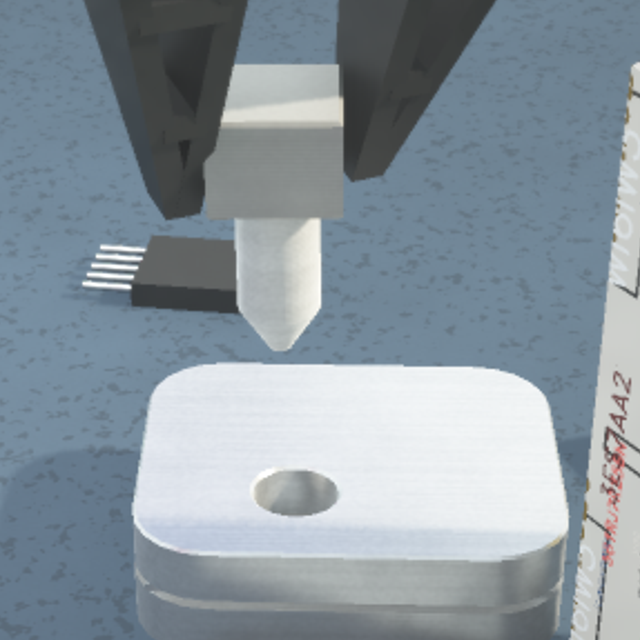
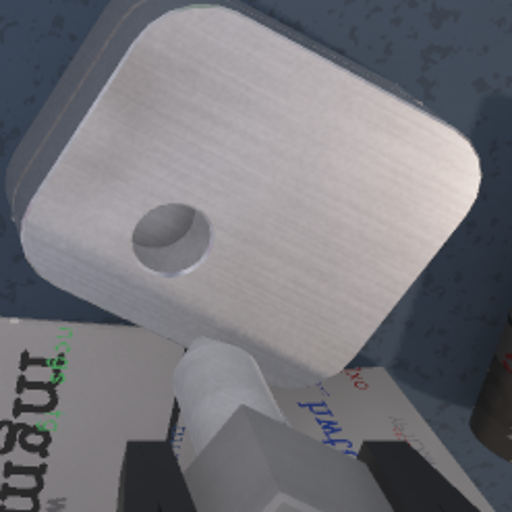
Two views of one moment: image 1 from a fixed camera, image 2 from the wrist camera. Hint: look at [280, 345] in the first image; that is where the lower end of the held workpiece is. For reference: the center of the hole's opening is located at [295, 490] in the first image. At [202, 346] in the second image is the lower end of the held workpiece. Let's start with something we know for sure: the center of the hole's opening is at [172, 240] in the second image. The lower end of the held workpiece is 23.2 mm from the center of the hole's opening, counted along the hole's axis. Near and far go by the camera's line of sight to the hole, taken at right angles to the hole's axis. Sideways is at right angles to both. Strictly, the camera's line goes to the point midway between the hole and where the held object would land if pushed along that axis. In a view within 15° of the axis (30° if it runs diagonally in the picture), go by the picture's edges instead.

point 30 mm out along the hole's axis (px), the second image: [247, 372]
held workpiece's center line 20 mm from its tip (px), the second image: [253, 468]
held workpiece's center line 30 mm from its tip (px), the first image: [275, 126]
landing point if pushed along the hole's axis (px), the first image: [279, 500]

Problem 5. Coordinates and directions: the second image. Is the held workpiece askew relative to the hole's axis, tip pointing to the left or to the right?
right

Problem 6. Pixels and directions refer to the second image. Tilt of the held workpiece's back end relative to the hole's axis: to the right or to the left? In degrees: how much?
left, 3.7 degrees
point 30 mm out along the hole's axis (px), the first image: [298, 287]
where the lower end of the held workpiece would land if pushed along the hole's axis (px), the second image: [150, 248]

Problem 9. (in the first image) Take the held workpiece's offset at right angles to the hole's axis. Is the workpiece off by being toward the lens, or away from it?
Toward the lens, 2.5 mm.
